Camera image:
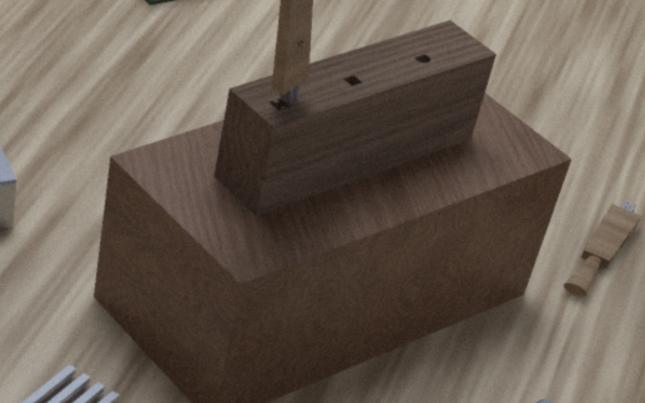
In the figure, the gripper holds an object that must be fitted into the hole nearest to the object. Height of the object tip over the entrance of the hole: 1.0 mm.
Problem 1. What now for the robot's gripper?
Swing the object's top 6 deg right and 3 deg away from the camera, pivoting on its tip. Roll it 11 deg clockwise, as seen from its top. Shift the object 2 mm left and 2 mm towards the camera. Then slide it straight in.
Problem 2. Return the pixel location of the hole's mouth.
(279, 104)
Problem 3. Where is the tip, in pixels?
(288, 98)
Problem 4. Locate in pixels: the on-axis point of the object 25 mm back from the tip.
(295, 20)
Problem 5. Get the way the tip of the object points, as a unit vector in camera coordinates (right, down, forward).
[0.02, 0.71, 0.71]
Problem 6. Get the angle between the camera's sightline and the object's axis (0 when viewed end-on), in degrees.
54 deg
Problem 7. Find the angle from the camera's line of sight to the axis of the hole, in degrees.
56 deg
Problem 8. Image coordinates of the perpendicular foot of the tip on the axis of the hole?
(280, 101)
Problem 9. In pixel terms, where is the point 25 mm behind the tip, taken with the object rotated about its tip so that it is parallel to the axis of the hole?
(305, 19)
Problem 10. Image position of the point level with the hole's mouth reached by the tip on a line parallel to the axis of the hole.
(288, 101)
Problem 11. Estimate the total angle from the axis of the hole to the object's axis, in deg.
6 deg
